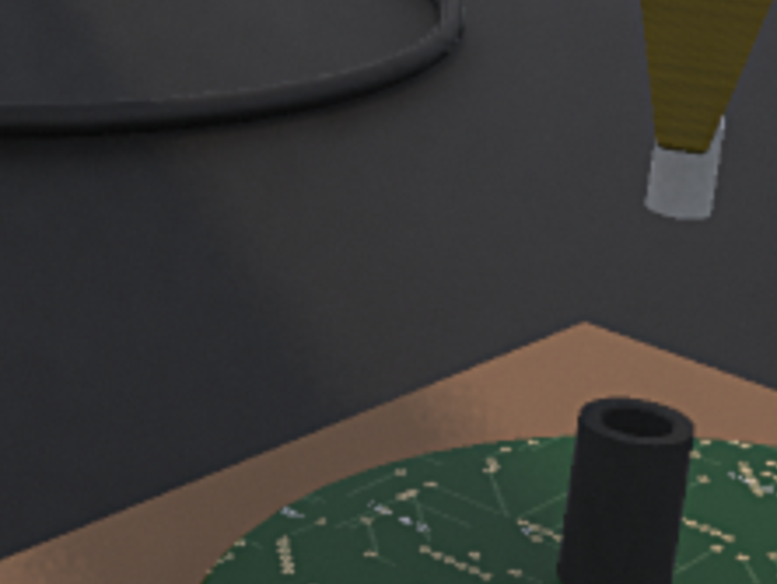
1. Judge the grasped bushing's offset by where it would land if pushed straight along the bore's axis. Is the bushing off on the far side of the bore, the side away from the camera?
No

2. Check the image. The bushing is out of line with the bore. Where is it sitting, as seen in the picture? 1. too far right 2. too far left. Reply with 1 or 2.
1

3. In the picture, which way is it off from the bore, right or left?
right

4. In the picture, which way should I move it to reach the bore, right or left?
left
